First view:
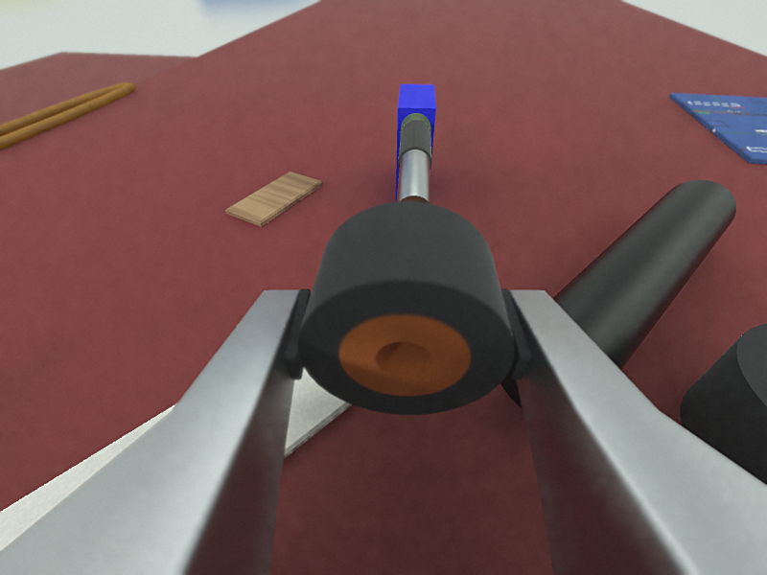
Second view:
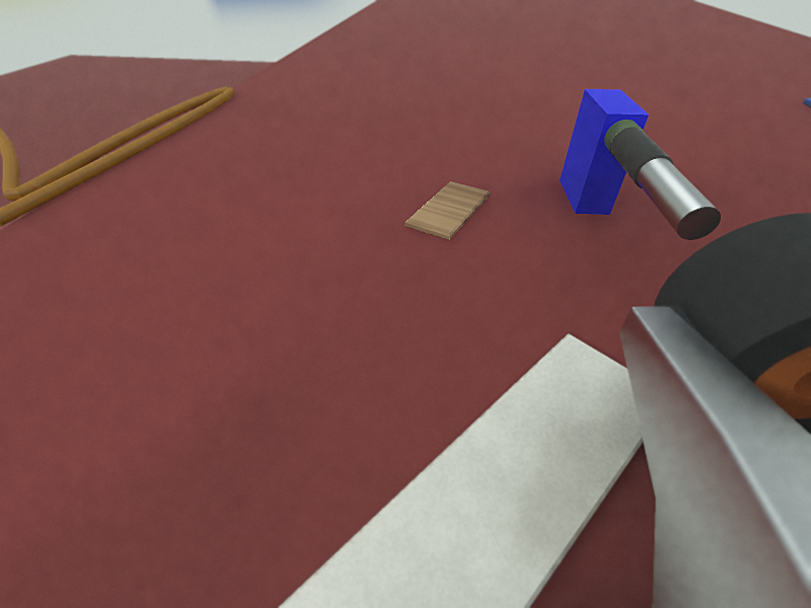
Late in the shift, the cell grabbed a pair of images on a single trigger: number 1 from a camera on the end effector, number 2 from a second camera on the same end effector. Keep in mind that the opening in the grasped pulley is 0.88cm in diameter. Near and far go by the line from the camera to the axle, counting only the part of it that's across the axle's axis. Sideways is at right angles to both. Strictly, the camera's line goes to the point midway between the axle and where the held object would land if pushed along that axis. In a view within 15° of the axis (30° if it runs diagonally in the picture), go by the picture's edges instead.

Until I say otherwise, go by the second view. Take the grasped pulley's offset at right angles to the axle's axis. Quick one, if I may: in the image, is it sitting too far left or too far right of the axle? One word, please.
left
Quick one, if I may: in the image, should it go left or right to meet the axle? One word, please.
right
